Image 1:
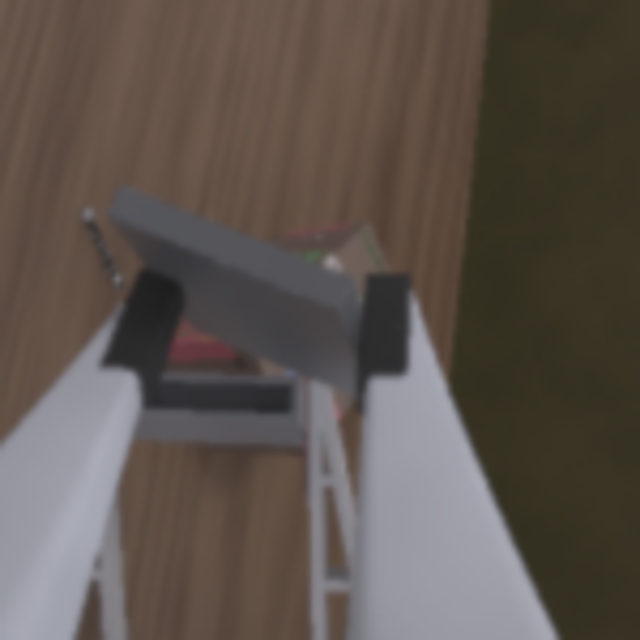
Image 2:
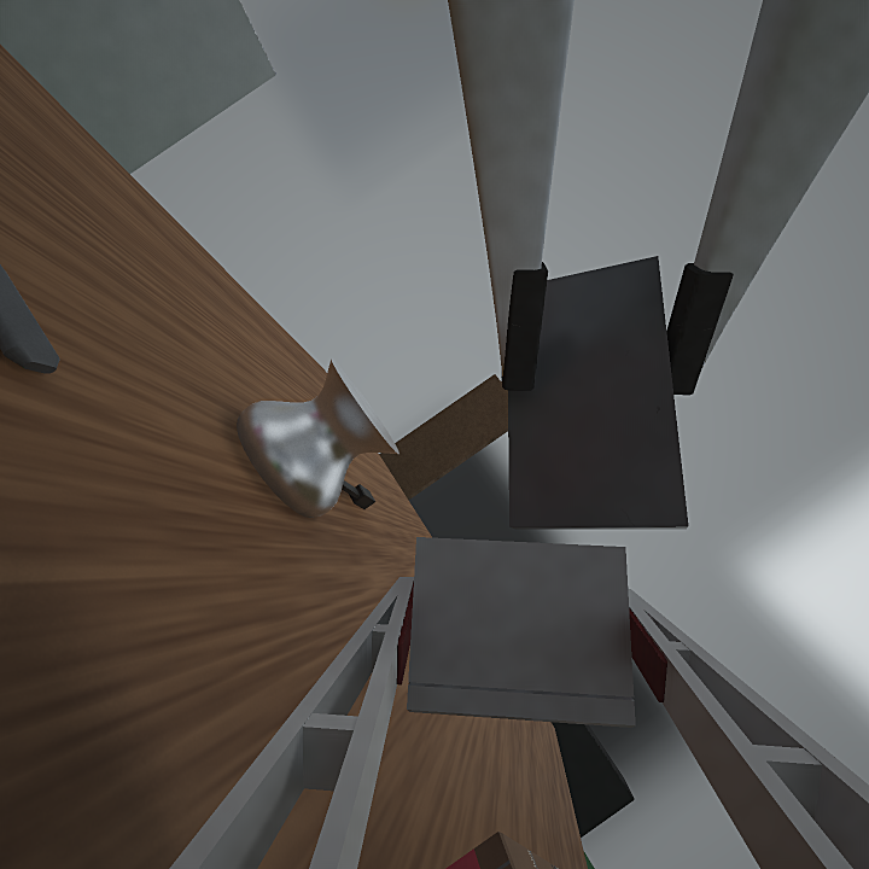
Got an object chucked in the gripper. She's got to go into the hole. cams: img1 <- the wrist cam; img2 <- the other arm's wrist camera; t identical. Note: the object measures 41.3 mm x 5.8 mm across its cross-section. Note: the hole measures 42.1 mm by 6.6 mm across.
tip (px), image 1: (285, 354)
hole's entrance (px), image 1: (195, 395)
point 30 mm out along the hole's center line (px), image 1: (166, 365)
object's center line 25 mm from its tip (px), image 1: (268, 323)
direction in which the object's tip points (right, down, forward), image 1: [0.02, 0.46, 0.89]
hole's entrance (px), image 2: (516, 542)
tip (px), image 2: (593, 528)
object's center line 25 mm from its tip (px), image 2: (588, 431)
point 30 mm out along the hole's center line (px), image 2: (517, 417)
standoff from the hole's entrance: 4.7 mm
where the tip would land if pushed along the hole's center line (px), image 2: (594, 547)
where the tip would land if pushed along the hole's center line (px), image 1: (287, 359)
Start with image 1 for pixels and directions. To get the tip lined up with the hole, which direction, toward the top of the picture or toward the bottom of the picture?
down
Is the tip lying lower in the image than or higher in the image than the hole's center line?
higher
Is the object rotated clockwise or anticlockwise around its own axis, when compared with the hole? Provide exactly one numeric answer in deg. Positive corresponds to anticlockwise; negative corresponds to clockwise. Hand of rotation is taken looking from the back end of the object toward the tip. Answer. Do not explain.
-22
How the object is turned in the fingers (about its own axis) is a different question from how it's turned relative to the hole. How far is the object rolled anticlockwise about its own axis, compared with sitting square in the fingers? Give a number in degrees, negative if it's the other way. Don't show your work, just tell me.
-22
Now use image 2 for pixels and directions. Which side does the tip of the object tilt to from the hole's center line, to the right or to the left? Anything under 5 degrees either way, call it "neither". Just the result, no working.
neither
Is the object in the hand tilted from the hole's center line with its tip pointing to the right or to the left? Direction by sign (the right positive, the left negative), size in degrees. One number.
+1
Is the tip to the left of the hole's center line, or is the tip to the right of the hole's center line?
right
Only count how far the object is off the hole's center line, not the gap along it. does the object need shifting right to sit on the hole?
no
